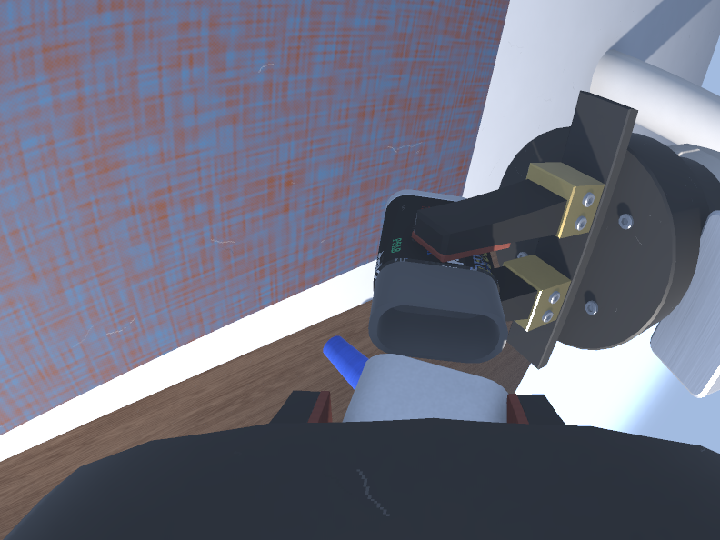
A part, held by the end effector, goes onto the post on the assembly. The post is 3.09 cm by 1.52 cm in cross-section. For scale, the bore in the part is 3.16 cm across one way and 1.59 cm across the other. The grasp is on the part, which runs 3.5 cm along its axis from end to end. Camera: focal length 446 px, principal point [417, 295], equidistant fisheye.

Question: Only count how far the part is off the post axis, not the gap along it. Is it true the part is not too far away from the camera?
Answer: No
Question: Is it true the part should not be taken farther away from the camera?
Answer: Yes
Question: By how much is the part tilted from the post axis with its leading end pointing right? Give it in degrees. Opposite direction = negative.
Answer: 13
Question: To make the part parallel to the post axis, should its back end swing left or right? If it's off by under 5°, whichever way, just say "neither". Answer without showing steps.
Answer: right
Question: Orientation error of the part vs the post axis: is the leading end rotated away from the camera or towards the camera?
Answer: towards
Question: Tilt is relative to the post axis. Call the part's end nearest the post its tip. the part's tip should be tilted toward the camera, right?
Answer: no
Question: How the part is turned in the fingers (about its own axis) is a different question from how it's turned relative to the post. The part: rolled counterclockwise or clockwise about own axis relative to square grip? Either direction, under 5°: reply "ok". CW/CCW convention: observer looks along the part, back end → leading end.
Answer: clockwise
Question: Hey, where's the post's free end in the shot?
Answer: [438, 334]
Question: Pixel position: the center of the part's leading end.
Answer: [436, 388]
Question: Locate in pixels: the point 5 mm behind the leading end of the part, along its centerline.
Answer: [431, 407]
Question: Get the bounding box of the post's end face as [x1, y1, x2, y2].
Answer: [368, 301, 508, 363]
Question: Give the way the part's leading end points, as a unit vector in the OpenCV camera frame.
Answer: [0.23, -0.66, 0.71]
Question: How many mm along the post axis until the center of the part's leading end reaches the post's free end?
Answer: 6.3 mm
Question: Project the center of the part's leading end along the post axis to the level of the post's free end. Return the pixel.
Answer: [435, 369]
